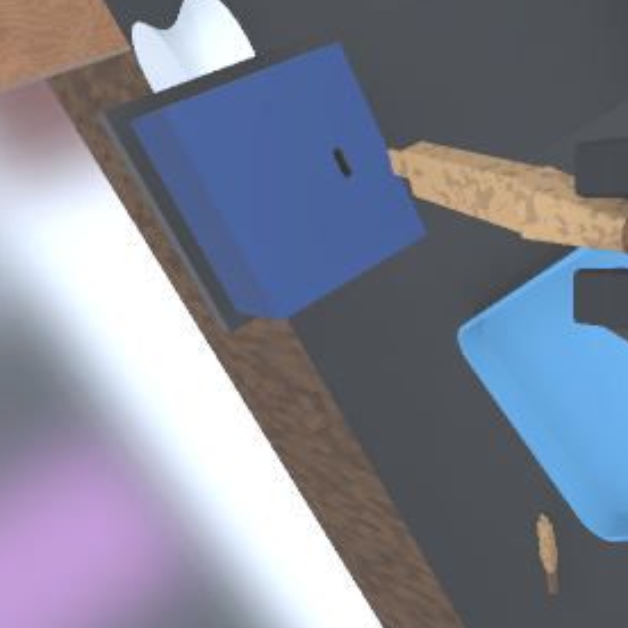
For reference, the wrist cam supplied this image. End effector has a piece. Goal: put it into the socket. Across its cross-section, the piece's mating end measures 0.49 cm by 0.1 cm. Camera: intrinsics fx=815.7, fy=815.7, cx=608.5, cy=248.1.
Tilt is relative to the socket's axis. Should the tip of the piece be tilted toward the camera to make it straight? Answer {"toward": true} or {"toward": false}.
{"toward": false}

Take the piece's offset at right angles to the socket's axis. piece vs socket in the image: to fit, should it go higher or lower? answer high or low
high

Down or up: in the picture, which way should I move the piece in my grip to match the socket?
up

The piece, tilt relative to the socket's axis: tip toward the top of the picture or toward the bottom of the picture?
up

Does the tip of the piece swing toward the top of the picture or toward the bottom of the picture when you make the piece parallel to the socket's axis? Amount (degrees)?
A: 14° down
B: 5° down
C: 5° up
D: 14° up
A

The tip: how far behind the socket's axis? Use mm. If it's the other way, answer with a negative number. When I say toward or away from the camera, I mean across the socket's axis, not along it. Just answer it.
+1.7

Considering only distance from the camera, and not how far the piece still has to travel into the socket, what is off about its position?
It is too far from the camera
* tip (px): (392, 161)
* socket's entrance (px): (342, 162)
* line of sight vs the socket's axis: 26°
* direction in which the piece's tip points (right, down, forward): [-0.78, -0.24, 0.58]
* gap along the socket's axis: 15.7 mm
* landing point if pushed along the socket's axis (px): (351, 166)
